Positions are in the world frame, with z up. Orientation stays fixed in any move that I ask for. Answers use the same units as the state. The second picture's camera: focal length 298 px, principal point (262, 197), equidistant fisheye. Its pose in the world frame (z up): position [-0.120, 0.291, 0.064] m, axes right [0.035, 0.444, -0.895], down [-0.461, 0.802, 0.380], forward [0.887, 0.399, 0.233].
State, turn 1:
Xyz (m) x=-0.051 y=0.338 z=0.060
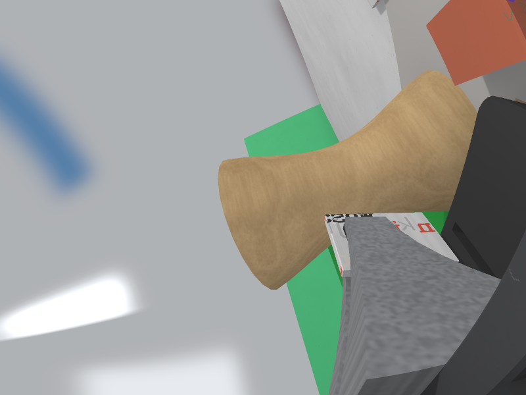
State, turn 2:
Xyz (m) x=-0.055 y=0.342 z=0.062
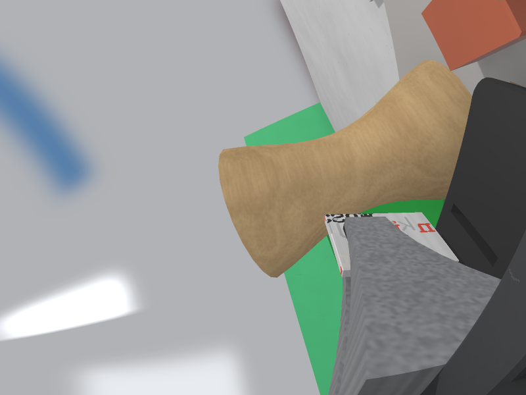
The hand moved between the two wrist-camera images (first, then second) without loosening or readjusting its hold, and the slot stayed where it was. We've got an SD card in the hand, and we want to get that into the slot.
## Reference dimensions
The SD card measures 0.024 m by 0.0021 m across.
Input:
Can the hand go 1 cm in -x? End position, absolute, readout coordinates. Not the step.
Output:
x=-0.065 y=0.342 z=0.062

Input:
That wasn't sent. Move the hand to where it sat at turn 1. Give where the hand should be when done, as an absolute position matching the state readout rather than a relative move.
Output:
x=-0.051 y=0.338 z=0.060
